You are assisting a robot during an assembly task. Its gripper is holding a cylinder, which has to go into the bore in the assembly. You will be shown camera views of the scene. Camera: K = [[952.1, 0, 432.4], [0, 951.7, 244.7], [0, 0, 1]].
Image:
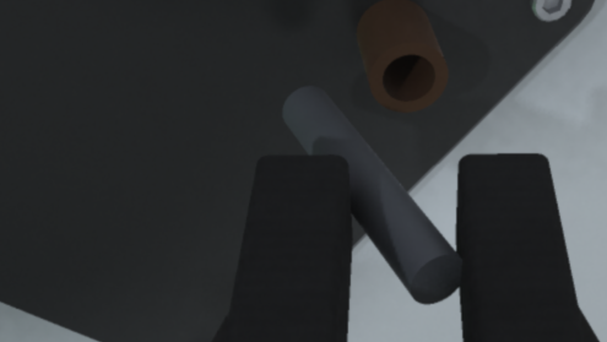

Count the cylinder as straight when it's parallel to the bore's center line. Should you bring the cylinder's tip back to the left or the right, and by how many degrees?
The right, 16°

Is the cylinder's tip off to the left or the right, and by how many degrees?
The left, 16°

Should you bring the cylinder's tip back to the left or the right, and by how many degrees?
The right, 16°

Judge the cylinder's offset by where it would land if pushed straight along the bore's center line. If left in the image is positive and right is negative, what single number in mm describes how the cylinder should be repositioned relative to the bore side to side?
-10 mm

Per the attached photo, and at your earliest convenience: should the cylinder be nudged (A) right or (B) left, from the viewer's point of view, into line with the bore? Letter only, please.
A
